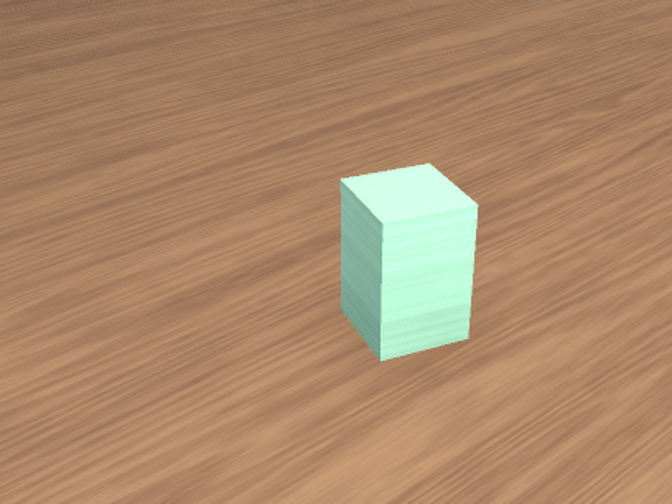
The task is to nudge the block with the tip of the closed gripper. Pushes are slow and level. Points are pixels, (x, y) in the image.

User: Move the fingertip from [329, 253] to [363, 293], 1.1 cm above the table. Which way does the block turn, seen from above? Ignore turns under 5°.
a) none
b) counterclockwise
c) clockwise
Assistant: b
